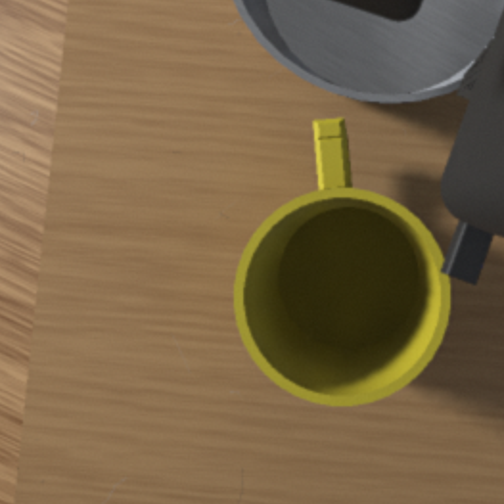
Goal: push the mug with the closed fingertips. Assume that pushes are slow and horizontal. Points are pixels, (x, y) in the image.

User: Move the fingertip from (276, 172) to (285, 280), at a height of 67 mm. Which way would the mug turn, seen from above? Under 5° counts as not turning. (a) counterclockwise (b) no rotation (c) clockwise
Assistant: a
